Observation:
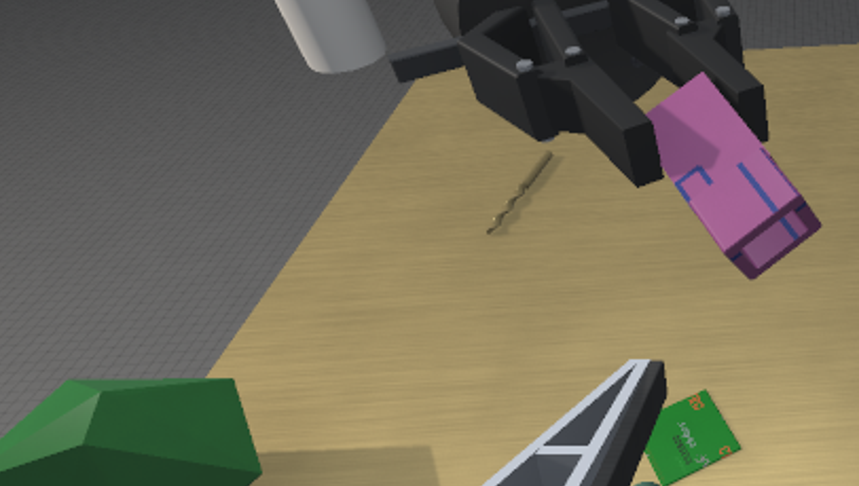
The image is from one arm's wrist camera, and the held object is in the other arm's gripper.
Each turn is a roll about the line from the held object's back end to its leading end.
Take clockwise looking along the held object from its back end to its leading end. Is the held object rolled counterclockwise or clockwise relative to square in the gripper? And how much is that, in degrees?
Clockwise, 25.5°

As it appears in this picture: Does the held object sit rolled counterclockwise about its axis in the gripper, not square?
Yes

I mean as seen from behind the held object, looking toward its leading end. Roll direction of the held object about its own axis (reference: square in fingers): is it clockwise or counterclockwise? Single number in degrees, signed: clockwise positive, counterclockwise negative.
+25.5

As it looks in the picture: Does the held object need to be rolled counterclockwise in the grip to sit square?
No
